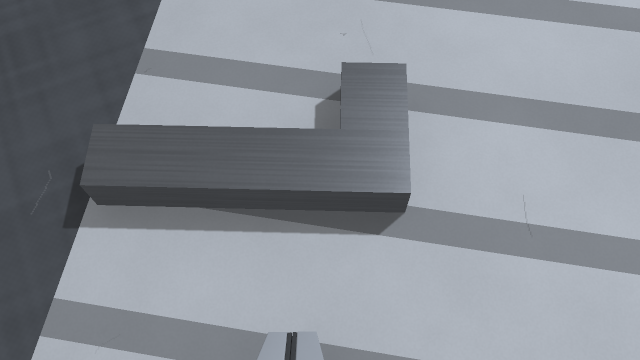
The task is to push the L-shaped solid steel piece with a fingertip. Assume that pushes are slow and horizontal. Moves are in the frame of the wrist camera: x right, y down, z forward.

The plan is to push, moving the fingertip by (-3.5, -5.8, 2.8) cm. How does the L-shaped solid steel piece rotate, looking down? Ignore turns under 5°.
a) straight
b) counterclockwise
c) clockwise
c
